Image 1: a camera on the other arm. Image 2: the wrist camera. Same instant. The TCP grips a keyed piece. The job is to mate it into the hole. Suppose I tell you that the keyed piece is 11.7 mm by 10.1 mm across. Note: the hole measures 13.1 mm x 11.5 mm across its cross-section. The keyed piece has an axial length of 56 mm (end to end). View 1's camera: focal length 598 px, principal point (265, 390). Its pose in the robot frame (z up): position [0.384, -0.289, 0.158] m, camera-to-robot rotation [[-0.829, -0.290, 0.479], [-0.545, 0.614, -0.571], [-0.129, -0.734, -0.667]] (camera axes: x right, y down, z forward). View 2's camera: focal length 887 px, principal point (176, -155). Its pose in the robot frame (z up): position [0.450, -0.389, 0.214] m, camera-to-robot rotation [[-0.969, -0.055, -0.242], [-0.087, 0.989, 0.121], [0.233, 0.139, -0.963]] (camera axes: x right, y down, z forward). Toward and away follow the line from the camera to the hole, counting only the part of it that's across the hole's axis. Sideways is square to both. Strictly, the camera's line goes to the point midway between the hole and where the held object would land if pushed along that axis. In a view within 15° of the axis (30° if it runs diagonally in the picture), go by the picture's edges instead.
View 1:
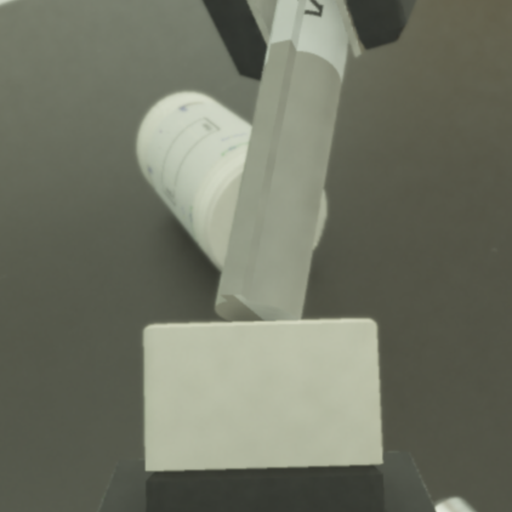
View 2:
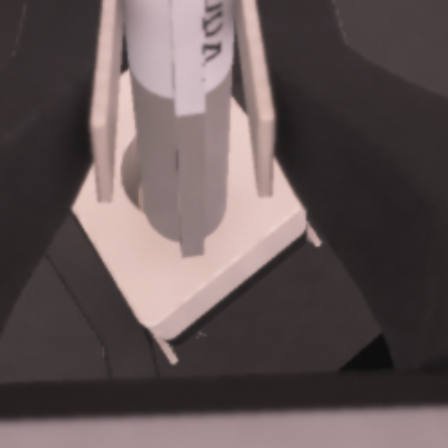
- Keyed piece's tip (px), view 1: (257, 316)
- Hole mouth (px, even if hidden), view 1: (260, 342)
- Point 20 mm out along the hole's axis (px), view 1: (256, 187)
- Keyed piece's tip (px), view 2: (185, 200)
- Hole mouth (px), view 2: (165, 167)
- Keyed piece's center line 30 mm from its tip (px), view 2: (180, 61)
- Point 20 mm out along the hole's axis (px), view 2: (139, 118)
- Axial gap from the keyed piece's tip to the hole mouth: 2.2 mm
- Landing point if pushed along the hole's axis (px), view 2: (187, 204)
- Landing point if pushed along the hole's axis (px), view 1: (257, 335)
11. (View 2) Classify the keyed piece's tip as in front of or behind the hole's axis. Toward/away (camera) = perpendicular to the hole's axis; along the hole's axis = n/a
In front
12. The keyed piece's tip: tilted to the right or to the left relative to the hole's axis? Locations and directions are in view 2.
Left
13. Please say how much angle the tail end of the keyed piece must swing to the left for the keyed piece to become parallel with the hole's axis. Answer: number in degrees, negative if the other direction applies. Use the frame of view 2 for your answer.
+11
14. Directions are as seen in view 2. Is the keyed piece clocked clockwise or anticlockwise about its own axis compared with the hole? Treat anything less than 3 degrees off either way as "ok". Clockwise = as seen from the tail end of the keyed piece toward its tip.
Clockwise
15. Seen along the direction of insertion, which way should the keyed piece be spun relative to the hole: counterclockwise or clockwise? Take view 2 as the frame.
It should be spun counterclockwise.
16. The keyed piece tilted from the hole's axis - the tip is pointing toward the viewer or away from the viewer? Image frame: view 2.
Toward
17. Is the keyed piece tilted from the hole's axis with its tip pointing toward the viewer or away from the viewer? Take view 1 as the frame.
Toward
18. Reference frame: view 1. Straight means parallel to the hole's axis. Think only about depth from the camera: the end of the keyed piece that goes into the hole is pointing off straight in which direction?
Toward the camera
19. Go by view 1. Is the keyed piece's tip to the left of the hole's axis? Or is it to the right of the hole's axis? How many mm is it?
Left, 0.3 mm
